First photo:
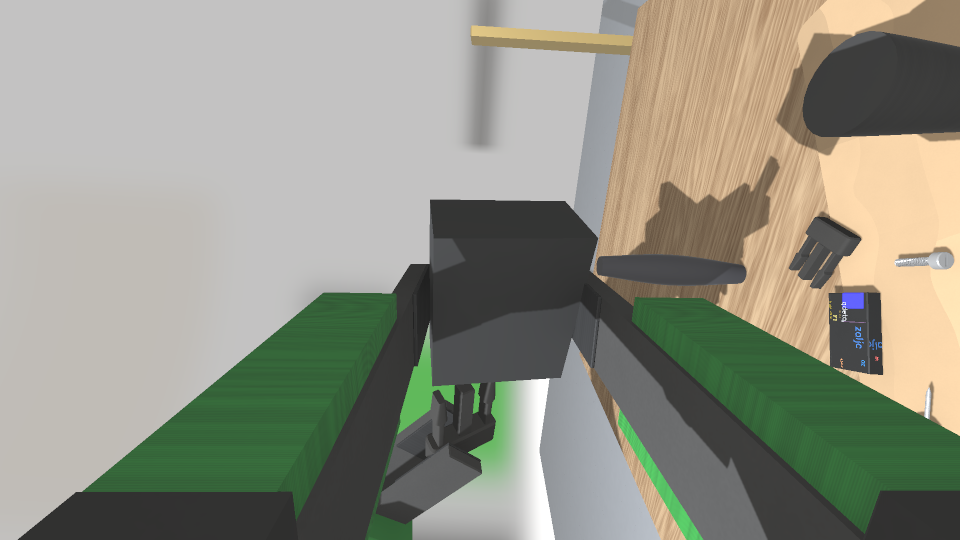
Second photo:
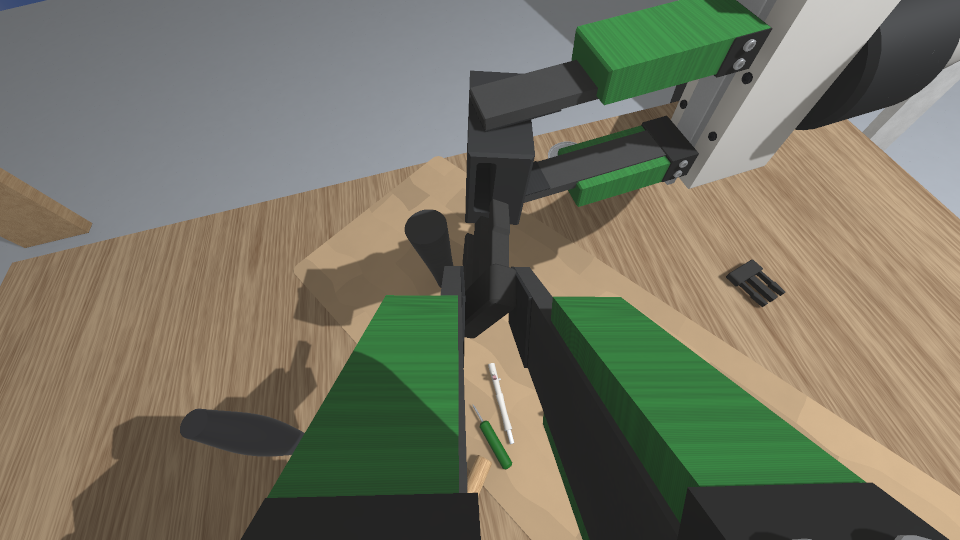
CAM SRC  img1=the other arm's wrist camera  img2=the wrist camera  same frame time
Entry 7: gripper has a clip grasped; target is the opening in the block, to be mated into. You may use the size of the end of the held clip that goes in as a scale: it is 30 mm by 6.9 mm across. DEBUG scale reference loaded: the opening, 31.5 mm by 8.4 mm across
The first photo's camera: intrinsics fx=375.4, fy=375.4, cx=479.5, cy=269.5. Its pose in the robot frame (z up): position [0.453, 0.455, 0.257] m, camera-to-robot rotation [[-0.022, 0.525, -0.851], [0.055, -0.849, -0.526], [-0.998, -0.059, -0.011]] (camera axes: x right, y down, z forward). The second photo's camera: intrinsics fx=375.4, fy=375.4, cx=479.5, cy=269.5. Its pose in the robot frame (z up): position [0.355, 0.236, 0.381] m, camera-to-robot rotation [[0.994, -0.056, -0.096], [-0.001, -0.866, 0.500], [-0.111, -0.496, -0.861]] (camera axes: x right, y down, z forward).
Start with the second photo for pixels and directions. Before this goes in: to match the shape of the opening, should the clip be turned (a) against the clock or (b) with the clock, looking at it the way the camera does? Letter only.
a
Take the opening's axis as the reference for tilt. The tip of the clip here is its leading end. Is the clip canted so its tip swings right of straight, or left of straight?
Right
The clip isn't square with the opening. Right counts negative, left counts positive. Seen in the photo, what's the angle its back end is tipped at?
1.7°
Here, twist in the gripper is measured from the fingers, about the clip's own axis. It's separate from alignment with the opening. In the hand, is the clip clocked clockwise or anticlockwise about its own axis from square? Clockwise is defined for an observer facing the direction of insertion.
Clockwise
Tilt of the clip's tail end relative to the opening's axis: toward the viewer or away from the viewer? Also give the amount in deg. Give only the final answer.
0.1° away
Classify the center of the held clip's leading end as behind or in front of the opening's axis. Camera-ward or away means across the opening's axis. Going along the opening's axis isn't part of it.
In front
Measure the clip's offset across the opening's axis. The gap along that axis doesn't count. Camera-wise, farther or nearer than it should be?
Nearer
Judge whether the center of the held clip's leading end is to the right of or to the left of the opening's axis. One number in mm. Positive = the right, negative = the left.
+0.4
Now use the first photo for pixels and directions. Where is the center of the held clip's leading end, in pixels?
(464, 386)
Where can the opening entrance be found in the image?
(481, 346)
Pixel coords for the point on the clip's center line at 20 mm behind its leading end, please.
(462, 415)
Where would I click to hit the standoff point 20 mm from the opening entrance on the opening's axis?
(478, 381)
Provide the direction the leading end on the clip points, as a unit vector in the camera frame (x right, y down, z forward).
[0.07, -0.83, -0.55]
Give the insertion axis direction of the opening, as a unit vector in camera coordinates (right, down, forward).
[0.07, -0.85, -0.53]
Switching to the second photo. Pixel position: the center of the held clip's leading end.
(485, 221)
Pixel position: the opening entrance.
(484, 189)
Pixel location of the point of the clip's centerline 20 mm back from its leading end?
(484, 263)
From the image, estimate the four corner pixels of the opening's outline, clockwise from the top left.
(476, 162), (497, 163), (490, 212), (473, 211)
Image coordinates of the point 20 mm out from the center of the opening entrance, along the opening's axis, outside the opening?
(484, 225)
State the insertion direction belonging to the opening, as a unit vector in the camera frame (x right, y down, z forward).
[0.00, -0.86, 0.51]
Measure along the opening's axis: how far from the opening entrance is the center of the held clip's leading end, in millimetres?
22.4 mm
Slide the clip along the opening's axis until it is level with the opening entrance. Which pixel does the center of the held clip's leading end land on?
(485, 180)
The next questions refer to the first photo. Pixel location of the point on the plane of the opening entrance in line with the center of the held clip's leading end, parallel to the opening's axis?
(467, 346)
